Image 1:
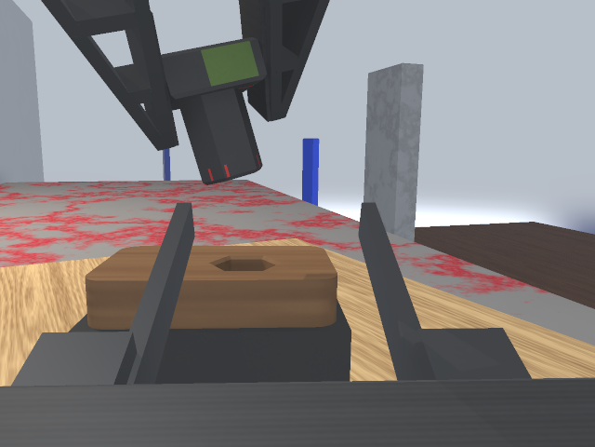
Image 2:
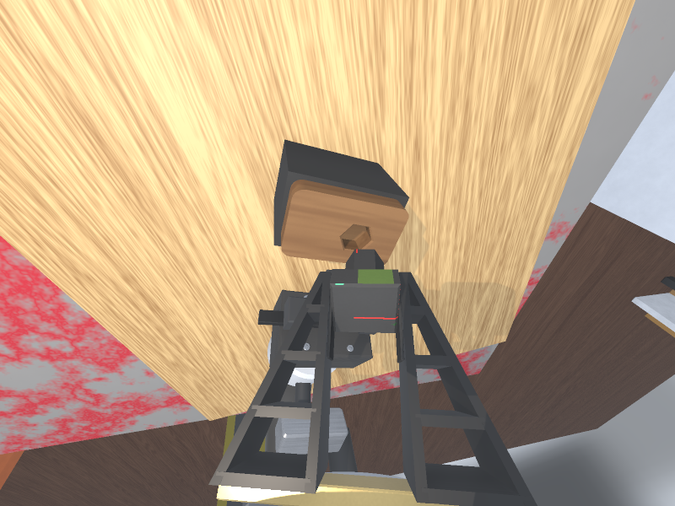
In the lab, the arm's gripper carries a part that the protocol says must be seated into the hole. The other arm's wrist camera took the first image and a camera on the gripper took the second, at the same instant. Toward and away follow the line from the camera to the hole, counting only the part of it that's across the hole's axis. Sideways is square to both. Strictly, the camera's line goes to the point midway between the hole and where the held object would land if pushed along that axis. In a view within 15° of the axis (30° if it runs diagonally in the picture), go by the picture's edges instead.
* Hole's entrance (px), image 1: [245, 262]
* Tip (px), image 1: [234, 177]
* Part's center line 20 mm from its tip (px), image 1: [214, 108]
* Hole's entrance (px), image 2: [356, 239]
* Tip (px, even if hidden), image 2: [364, 261]
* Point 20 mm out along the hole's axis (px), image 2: [366, 260]
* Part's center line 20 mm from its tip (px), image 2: [364, 287]
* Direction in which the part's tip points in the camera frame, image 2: [0.08, -0.54, 0.84]
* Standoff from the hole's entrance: 24.7 mm
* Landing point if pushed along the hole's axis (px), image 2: [353, 234]
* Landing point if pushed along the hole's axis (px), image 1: [235, 260]

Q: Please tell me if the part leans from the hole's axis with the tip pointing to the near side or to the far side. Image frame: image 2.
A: Far side

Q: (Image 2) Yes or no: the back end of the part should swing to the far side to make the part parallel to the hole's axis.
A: Yes

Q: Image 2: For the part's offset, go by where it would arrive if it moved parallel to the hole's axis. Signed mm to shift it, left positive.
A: -1.0 mm

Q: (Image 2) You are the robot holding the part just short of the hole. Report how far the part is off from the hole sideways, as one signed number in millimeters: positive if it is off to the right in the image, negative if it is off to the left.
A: -1.0 mm

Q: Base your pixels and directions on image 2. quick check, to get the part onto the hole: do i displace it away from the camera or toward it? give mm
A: away from the camera, 3.7 mm

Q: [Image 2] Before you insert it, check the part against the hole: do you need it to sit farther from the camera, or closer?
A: Farther

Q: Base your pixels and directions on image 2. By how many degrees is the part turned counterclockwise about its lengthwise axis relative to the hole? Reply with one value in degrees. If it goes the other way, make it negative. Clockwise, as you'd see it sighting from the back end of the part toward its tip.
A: 19.6

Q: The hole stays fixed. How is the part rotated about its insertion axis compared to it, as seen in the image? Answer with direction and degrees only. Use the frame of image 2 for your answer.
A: counterclockwise 19.6 degrees
